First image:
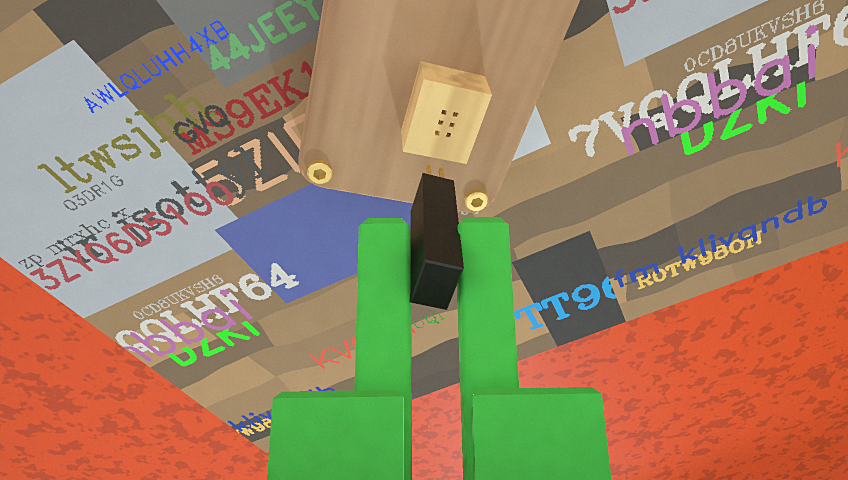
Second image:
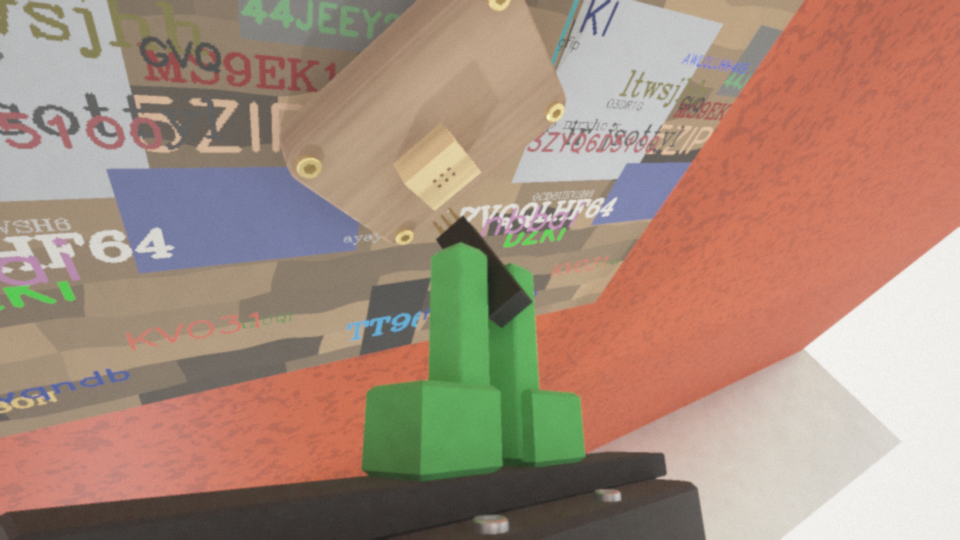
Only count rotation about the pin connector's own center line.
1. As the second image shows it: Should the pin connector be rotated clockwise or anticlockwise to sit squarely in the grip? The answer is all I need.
Anticlockwise

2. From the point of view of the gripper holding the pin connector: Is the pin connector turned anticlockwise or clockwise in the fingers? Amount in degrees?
Clockwise, 16.1°

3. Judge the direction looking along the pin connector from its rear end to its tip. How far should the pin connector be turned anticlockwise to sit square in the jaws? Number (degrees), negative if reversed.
+16.1
